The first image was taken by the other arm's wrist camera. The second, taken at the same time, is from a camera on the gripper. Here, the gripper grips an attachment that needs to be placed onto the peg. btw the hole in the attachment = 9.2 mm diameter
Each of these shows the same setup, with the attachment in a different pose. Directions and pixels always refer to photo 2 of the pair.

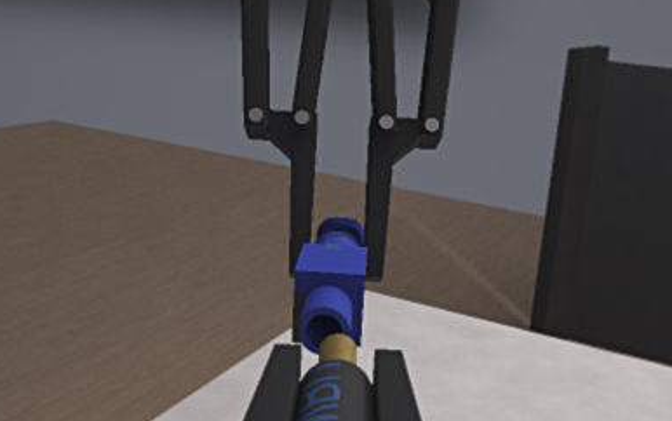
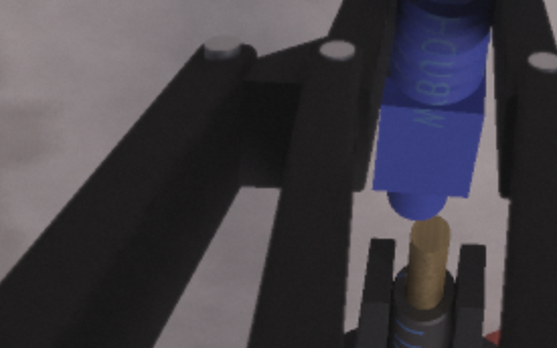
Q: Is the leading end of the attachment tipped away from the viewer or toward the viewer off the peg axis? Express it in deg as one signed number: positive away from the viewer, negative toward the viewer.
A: +2
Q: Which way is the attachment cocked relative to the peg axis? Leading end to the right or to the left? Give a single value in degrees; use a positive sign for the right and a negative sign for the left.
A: -2
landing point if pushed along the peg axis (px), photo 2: (413, 231)

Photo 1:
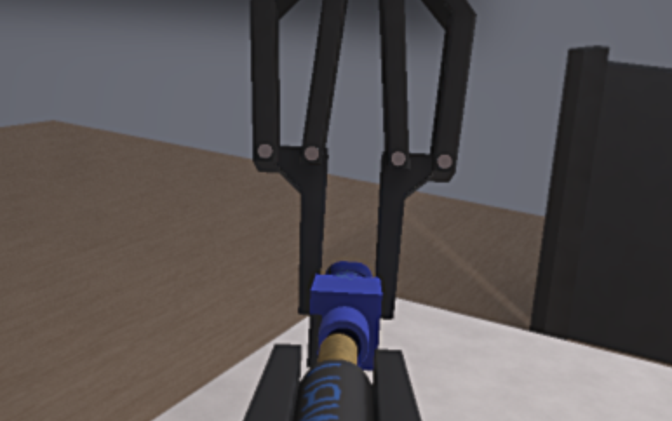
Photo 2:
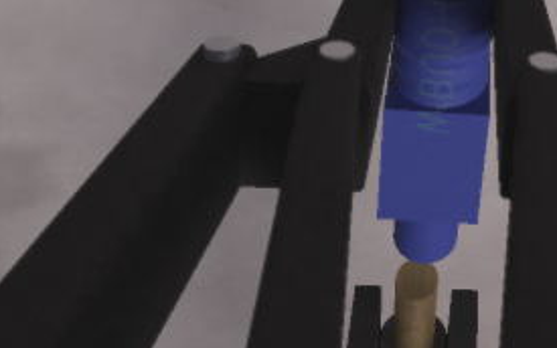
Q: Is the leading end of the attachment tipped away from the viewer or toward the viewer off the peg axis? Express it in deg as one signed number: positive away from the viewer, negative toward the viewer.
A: -7
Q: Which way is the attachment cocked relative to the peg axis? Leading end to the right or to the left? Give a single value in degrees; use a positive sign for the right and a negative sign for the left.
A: -1
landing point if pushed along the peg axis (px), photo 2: (423, 268)

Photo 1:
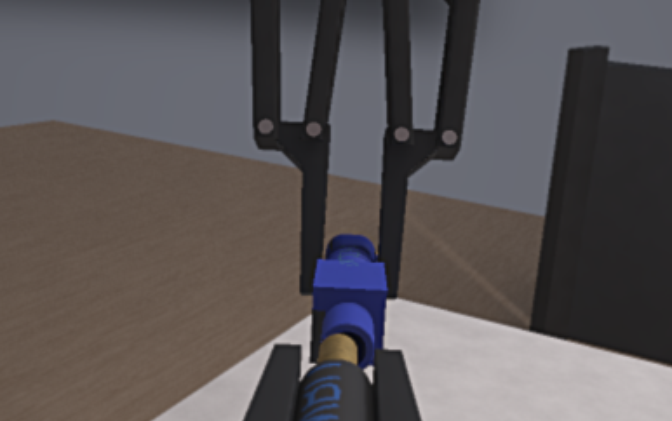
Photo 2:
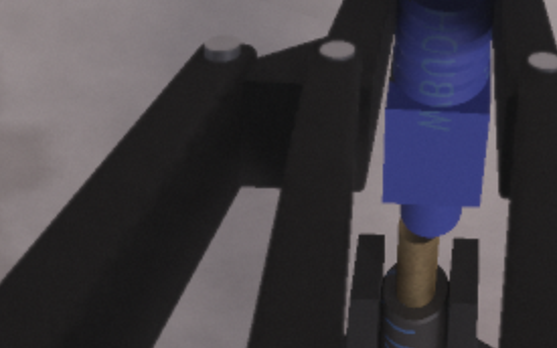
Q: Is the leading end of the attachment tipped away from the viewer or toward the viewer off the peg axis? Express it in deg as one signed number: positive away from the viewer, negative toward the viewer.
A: 0
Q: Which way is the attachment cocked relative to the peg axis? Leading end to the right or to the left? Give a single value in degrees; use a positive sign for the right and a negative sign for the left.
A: 0
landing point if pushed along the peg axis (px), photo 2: (429, 221)
